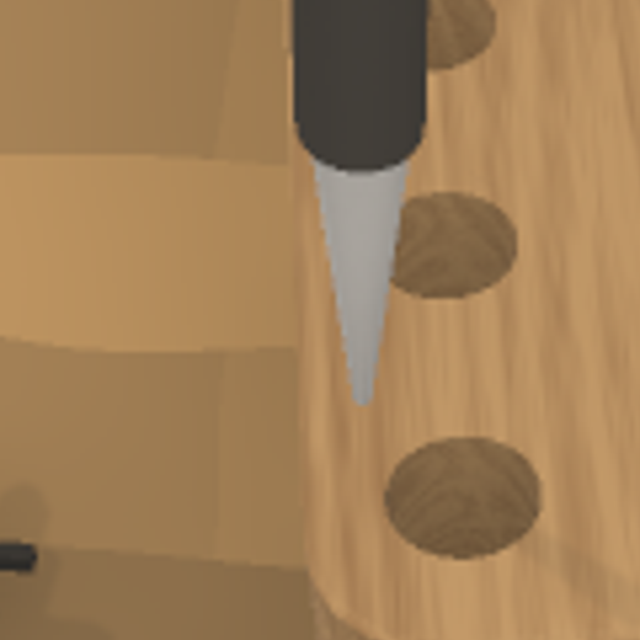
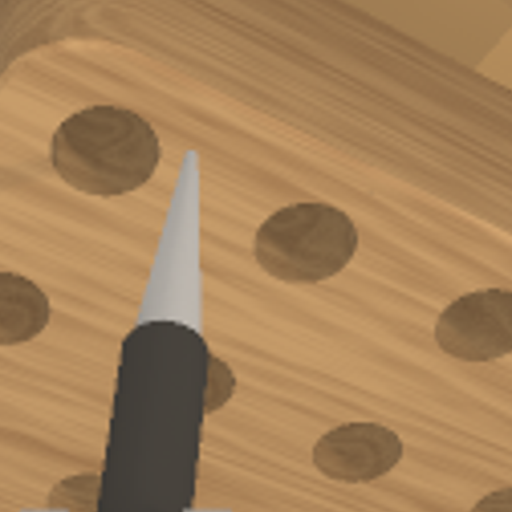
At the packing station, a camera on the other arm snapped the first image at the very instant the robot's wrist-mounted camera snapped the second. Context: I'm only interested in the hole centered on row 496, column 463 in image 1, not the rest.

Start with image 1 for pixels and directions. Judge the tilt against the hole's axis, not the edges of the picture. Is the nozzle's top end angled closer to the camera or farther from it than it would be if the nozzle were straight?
It's angled closer to the camera.

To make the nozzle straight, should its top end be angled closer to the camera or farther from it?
It should be angled farther from the camera.

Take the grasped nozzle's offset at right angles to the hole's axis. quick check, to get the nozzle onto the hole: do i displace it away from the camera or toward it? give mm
toward the camera, 7.2 mm

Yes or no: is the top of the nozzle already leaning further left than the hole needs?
no

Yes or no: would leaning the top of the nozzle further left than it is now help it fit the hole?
yes
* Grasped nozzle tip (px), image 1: (362, 398)
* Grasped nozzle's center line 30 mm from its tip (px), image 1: (360, 132)
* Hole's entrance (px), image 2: (105, 152)
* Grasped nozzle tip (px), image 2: (191, 155)
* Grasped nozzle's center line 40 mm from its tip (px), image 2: (156, 418)
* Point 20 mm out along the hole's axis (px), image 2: (103, 269)
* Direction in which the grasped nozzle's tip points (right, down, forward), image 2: [0.11, -0.82, 0.56]
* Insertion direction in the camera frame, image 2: [0.00, -0.81, 0.58]
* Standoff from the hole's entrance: 4.5 mm
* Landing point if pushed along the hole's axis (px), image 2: (190, 129)
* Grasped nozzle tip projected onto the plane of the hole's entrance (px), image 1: (366, 436)

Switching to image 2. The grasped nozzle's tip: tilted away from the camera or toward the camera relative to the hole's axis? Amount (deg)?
Toward, 1 deg
